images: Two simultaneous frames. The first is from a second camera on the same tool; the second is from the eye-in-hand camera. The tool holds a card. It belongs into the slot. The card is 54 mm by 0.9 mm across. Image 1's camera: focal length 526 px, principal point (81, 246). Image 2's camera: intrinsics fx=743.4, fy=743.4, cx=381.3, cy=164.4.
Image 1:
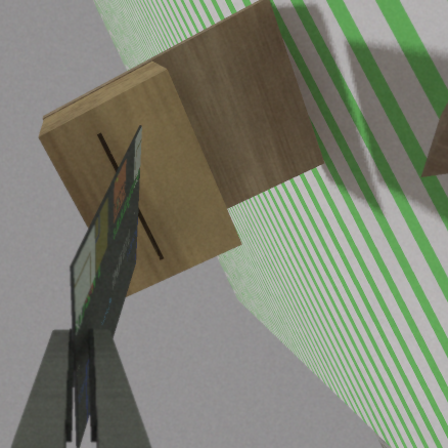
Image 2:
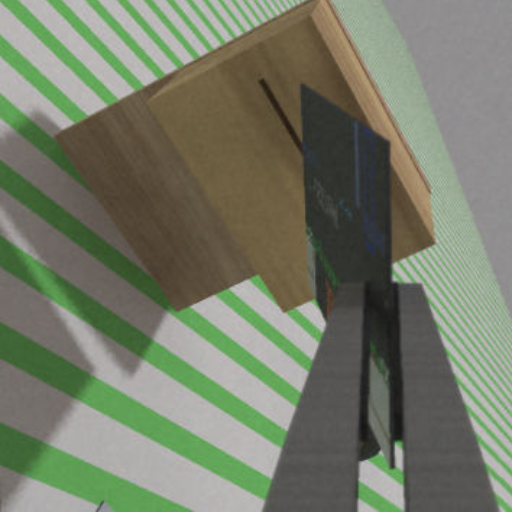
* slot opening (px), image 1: (132, 199)
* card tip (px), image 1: (137, 199)
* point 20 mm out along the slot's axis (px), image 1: (138, 218)
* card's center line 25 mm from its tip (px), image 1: (125, 233)
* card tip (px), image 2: (305, 185)
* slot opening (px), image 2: (312, 167)
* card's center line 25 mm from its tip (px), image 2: (322, 210)
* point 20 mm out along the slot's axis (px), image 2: (304, 196)
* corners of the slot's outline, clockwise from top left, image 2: (259, 83), (265, 80), (361, 244), (356, 247)
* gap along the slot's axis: 6.9 mm
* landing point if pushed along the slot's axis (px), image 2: (308, 175)
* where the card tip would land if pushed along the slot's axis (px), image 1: (135, 193)
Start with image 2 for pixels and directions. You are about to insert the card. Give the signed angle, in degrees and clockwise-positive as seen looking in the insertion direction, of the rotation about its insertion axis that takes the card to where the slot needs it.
-27.4°
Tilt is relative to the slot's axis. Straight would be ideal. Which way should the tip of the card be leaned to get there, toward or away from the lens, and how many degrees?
Toward the lens, 12.4°
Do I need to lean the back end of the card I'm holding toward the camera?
No.
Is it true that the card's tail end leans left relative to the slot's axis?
no
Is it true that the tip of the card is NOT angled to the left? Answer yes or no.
no
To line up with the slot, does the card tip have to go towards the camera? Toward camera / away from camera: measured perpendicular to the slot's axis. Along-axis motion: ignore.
yes
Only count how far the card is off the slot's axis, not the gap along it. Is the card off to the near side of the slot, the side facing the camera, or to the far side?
far
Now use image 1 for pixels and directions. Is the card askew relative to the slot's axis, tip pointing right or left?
right
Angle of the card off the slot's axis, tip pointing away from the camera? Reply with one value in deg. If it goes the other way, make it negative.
-2.8
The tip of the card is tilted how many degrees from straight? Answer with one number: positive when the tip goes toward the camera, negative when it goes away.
+2.8°
